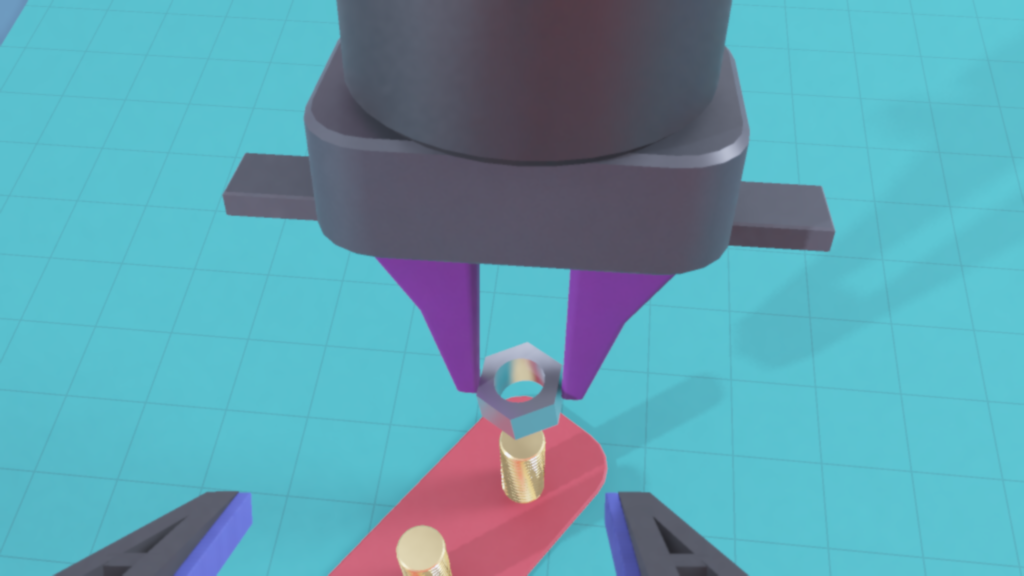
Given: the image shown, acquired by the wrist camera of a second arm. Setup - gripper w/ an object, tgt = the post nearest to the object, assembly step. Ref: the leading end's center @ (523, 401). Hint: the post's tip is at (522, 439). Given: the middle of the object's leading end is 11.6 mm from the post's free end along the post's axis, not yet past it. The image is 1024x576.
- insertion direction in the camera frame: [0.02, 0.57, 0.82]
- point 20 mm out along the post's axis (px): (521, 402)
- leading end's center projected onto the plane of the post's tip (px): (524, 422)
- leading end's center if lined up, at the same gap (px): (521, 419)
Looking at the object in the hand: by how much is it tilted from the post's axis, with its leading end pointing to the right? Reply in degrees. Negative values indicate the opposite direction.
5.9
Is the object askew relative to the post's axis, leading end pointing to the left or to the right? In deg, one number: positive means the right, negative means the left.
5.9
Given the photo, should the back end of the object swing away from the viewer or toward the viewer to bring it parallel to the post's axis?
toward
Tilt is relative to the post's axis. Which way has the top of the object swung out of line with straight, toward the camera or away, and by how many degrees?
Away from the camera, 2.6°
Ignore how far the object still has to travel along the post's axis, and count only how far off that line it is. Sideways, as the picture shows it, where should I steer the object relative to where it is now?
Further left
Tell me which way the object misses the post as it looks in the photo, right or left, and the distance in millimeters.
Right, 1 millimeter
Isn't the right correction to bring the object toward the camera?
Yes
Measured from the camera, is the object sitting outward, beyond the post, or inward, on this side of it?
Outward
